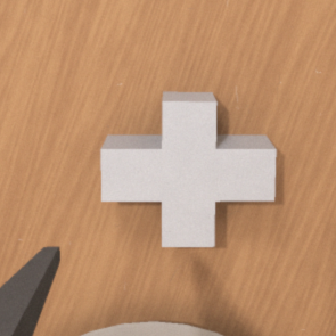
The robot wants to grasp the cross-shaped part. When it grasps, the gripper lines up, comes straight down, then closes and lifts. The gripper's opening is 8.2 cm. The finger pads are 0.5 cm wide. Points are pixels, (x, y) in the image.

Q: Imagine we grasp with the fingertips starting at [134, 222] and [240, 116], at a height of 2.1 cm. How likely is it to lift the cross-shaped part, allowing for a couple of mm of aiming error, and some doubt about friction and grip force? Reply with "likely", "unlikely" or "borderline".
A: likely
